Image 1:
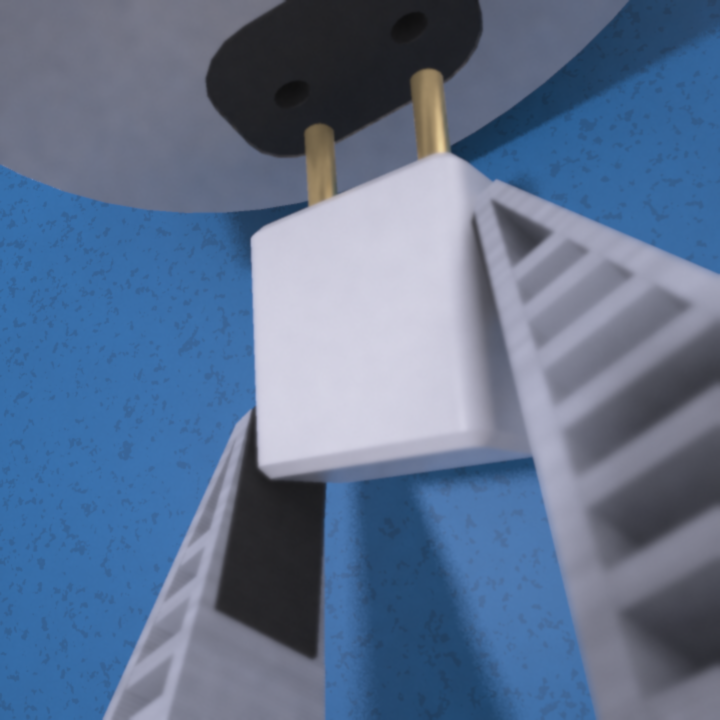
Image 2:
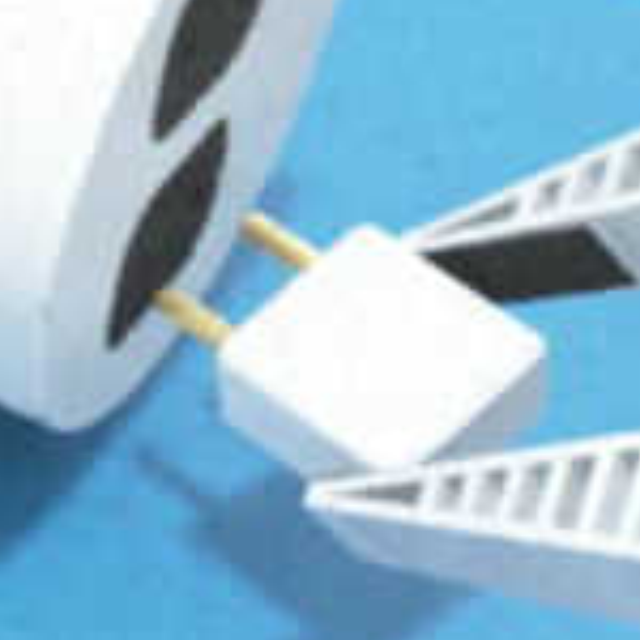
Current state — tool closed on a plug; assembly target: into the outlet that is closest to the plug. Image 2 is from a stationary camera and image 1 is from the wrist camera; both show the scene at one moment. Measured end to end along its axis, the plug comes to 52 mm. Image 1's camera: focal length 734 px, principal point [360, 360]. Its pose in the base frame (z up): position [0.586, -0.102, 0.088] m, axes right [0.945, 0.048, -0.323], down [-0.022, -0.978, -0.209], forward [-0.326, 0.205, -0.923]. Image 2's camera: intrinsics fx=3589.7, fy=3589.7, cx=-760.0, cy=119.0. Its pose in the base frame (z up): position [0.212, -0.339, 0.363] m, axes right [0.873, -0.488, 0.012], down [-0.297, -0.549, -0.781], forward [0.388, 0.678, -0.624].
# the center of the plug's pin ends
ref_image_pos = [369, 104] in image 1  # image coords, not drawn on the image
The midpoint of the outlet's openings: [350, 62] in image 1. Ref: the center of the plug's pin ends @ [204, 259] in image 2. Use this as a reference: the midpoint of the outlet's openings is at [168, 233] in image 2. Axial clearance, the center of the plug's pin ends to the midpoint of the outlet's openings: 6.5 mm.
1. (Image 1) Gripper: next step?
Tilt the plug's back end 17 deg right, pivoting on its tip. Roll it 18 deg clockwise, as seen from its back end. Shift the plug 2.0 mm towards the camera. Then slide it straight in.

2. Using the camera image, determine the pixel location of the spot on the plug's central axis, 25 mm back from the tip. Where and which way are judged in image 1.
[382, 267]

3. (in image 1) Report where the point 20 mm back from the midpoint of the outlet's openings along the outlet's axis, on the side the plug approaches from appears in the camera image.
[399, 174]

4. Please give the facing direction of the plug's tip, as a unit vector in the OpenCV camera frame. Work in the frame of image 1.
[-0.07, -0.96, 0.25]

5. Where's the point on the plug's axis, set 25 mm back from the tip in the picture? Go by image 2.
[330, 346]

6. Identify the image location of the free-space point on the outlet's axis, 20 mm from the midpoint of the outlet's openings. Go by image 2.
[288, 285]

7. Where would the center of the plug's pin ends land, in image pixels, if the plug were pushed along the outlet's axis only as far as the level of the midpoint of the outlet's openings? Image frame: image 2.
[166, 243]

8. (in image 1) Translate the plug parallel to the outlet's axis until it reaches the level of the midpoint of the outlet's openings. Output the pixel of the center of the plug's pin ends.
[354, 70]
